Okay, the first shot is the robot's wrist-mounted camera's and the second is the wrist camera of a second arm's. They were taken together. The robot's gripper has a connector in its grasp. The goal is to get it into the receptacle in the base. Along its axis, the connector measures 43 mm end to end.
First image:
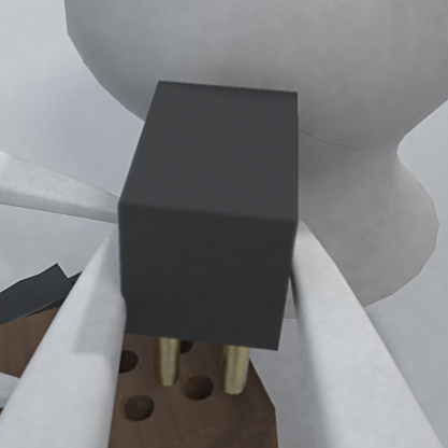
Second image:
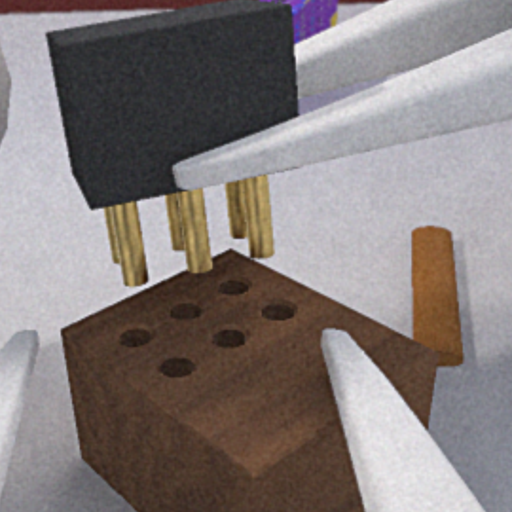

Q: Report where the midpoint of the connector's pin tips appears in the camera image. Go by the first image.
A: (205, 329)

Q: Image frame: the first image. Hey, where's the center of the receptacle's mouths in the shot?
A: (151, 349)

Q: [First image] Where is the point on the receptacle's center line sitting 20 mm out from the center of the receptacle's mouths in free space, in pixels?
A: (135, 279)

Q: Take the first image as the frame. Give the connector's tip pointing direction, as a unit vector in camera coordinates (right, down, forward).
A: [-0.02, 0.80, 0.60]

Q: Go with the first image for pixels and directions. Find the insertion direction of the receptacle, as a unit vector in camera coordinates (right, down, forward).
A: [0.13, 0.79, 0.60]

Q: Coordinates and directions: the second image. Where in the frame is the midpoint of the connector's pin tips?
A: (191, 257)

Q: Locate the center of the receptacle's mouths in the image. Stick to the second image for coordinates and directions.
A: (207, 321)

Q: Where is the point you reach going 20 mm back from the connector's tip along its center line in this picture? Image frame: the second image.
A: (178, 154)

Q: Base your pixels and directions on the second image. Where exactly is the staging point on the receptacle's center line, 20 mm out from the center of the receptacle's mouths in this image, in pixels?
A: (202, 224)

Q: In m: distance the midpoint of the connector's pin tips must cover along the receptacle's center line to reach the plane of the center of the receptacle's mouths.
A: 0.007 m

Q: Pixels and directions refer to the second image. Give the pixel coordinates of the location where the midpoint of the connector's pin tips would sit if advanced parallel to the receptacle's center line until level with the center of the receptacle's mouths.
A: (193, 288)

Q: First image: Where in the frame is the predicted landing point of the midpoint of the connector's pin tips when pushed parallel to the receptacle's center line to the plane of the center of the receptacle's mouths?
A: (209, 353)

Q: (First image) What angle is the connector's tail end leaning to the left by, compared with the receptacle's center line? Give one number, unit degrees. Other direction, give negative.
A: -9

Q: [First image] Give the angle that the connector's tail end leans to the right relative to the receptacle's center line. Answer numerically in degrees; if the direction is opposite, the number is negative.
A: 9

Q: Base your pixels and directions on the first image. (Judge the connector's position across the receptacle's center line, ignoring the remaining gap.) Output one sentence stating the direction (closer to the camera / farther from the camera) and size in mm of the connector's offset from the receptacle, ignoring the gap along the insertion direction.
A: The connector is 4 mm closer to the camera.

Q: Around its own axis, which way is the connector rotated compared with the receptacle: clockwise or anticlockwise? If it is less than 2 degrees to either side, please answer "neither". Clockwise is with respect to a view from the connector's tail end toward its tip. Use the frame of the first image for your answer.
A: Clockwise

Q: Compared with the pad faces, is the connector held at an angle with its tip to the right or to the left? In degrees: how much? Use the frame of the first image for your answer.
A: 3 degrees left

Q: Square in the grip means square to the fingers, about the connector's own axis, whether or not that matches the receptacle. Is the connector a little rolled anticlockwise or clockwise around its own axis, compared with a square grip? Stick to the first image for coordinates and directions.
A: Clockwise

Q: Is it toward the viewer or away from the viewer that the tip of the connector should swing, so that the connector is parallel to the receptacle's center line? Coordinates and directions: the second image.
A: Away

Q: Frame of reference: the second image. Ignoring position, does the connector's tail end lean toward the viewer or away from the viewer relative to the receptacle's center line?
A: Away
